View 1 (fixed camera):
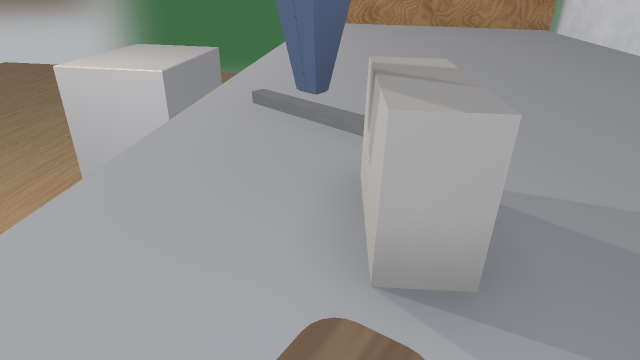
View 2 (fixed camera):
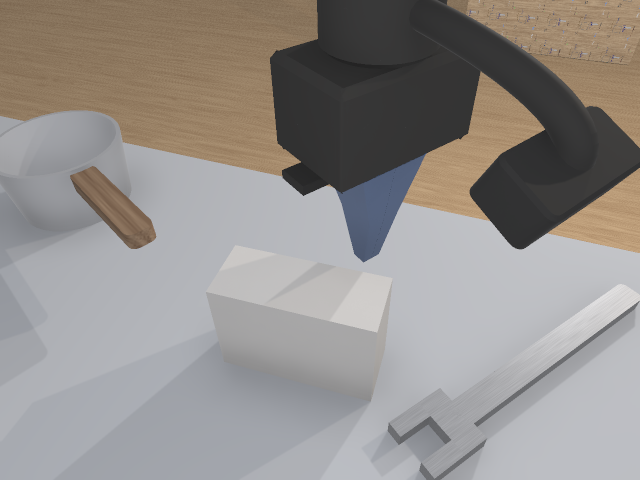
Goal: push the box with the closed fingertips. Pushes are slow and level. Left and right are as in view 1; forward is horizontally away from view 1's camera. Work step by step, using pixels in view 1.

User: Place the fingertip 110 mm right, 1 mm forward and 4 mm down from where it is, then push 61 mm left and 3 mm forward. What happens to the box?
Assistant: Center of mass: (414, 154)
Path: (518, 102) to (403, 98)
Looking along the push, its line passes 36 mm right of the center of mass.
Pushing on the right turns it counterclockwise.
Answer: It slides, and turns counterclockwise by about 30° (seen from above).
